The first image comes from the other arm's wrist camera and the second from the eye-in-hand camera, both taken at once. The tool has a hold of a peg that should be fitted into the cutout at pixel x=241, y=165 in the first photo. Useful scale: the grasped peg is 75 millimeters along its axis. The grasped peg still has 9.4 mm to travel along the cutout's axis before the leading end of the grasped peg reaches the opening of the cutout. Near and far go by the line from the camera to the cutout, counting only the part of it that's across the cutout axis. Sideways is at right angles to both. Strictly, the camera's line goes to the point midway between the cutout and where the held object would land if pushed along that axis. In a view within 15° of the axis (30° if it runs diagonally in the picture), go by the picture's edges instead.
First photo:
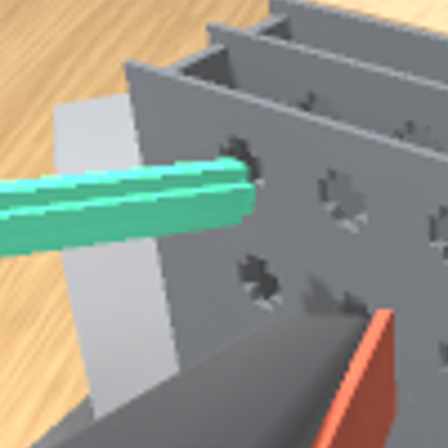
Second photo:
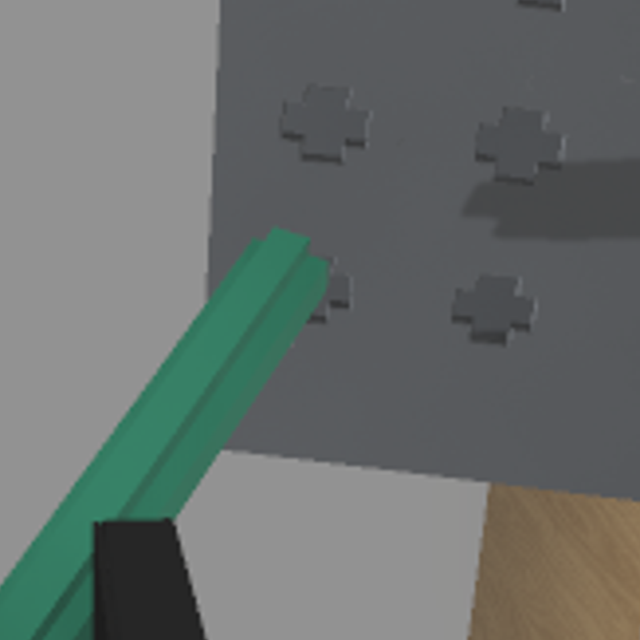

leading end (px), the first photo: (239, 190)
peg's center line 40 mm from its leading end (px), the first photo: (11, 218)
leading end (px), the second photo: (292, 261)
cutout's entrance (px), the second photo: (310, 289)
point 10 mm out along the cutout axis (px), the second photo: (304, 333)
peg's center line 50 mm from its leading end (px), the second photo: (99, 539)
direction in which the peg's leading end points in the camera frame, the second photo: [0.51, -0.65, 0.56]
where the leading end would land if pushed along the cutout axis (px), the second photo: (298, 220)
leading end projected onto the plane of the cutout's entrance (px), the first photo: (280, 167)
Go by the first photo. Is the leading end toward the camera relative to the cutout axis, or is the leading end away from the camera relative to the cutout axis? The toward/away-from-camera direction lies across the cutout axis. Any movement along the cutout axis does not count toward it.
toward
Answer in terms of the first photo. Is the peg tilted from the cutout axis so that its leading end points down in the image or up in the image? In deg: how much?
down, 19 degrees
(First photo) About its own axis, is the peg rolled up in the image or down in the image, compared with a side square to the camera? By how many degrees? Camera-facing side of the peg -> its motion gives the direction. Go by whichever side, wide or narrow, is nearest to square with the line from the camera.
Hard to tell from this view: probably between 5 degrees down and 37 degrees down. A closer look or another angle would help.
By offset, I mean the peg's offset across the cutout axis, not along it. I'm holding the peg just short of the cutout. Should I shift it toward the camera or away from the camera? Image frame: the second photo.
I should shift it away from the camera.
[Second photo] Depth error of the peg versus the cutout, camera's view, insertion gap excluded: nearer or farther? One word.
nearer
